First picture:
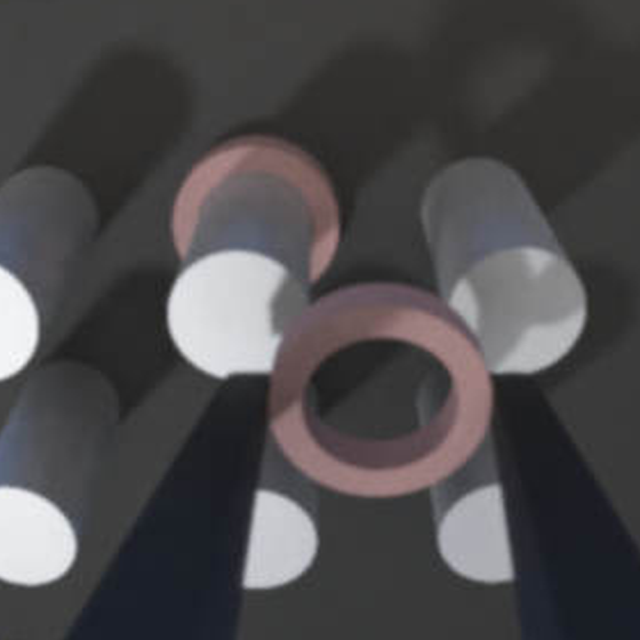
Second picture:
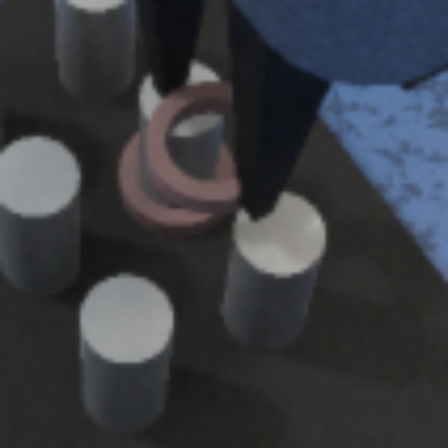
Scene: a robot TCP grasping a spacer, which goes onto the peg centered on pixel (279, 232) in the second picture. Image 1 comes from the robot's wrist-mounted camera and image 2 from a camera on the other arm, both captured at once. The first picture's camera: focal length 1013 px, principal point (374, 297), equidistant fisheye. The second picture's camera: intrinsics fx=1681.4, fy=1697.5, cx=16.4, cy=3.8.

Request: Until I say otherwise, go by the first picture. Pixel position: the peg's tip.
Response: (517, 313)
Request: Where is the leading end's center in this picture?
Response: (378, 379)
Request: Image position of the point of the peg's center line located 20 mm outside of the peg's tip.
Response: (550, 395)
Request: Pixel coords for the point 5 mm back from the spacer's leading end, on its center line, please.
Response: (380, 402)
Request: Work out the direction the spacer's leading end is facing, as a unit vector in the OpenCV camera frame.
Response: [-0.04, -0.44, 0.90]
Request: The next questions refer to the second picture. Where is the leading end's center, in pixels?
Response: (211, 154)
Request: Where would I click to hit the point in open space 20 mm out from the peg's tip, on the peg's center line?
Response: (289, 183)
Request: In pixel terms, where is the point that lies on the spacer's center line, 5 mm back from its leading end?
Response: (211, 142)
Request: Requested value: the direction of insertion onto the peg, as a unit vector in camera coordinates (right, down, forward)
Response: [0.04, 0.55, 0.84]
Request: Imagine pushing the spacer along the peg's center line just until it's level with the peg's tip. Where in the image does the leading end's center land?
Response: (208, 173)
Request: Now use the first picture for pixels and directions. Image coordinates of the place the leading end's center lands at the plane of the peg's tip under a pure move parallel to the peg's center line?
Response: (375, 349)
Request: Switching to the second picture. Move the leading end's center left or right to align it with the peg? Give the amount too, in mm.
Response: 15 mm right
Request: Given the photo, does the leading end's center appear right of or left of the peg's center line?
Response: left
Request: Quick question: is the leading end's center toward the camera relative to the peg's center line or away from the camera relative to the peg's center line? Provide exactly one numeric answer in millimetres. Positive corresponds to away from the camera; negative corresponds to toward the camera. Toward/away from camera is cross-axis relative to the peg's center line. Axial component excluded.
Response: 10
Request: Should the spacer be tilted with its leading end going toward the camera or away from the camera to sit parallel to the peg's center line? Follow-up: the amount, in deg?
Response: 1° toward
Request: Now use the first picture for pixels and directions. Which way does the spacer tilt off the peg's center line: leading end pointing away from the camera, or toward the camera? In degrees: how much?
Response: 2° toward
